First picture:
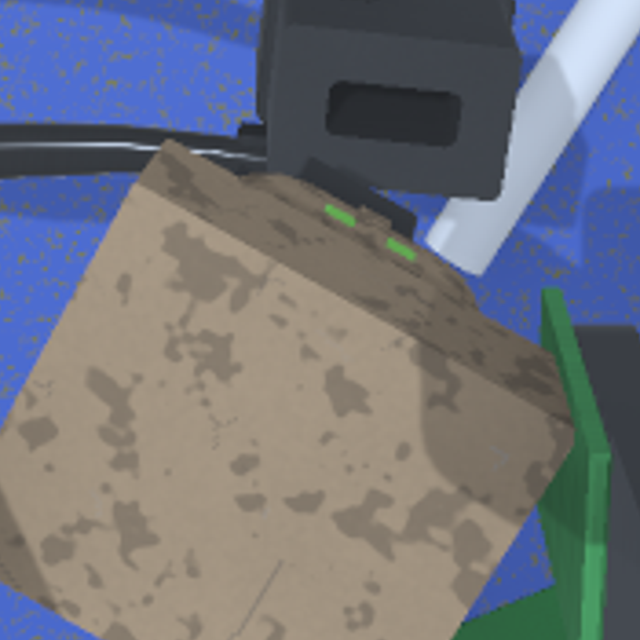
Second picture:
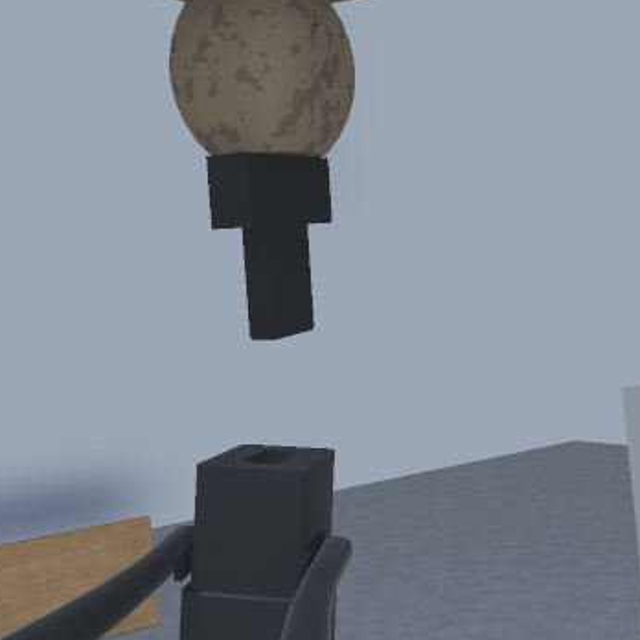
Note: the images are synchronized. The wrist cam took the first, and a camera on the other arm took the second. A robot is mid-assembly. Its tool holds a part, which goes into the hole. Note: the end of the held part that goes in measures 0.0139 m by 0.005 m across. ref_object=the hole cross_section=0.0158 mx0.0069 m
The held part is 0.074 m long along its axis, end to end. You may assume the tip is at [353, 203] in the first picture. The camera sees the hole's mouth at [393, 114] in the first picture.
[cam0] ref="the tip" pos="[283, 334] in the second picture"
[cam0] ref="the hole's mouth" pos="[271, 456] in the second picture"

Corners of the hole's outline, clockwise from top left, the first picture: [330, 79], [463, 93], [455, 148], [323, 134]
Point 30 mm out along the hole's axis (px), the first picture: [409, 212]
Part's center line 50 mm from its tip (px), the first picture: [292, 372]
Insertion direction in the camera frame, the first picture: [0.00, -0.30, 0.95]
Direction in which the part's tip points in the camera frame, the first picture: [0.14, -0.21, 0.97]
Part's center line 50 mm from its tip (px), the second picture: [263, 53]
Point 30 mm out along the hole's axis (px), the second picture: [278, 295]
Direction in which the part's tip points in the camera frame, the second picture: [0.06, 0.99, 0.09]
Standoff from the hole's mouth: 23 mm
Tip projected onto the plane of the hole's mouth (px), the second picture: [277, 461]
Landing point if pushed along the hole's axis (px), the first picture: [346, 129]
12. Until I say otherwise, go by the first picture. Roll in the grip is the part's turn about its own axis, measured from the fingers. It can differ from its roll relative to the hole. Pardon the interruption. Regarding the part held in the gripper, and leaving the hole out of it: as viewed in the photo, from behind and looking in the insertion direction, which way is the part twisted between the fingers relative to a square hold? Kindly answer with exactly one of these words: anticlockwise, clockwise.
clockwise
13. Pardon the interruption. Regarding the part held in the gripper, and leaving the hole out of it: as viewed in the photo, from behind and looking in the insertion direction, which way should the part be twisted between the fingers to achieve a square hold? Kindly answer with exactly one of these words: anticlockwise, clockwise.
anticlockwise
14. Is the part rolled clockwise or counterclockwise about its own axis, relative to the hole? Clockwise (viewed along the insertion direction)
Clockwise
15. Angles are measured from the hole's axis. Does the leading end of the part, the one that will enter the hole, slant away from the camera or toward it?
away
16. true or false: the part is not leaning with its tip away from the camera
false
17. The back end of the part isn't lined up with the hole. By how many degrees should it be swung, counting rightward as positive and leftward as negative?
+7°
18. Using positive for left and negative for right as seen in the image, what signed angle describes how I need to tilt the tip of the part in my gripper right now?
7°
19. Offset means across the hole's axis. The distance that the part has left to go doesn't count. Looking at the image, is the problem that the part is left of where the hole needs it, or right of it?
It's left of it.
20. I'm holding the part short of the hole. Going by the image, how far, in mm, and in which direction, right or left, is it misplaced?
6 mm, left
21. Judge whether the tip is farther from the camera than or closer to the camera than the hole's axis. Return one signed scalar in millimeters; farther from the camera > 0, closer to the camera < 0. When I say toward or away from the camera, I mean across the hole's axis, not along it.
+1
